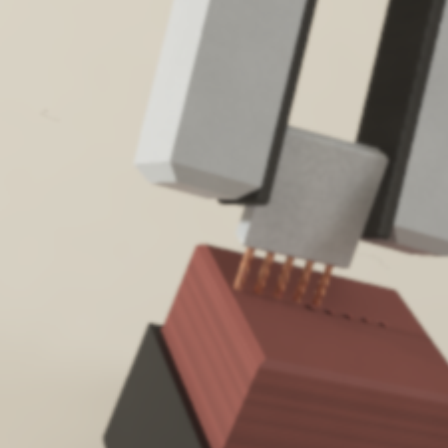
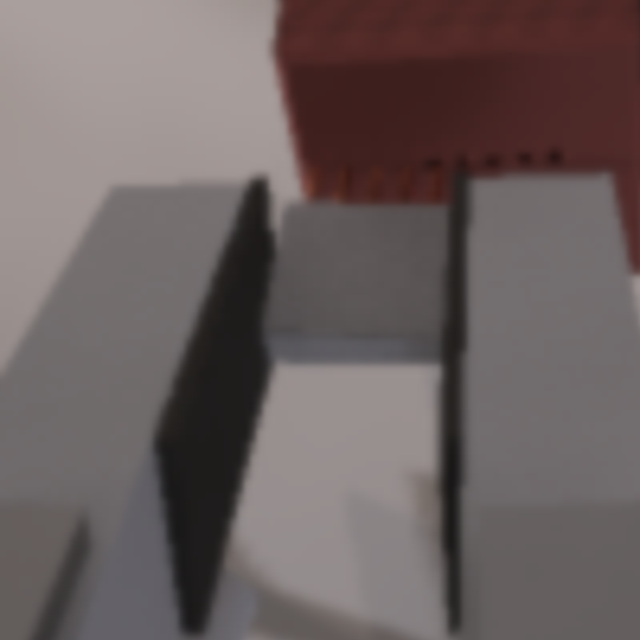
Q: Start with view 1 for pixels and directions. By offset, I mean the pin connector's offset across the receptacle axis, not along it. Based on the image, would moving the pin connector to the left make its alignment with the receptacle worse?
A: Yes
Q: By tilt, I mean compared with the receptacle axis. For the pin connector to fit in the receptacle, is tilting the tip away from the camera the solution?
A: Yes
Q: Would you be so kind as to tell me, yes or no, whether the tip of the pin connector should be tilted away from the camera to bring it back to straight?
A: Yes
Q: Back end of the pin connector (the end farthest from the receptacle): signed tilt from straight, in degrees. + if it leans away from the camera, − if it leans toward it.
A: 3.6°
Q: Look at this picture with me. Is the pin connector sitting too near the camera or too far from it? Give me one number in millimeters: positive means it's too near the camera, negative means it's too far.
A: +4 mm
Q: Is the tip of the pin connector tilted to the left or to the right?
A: The tip is tilted to the right.
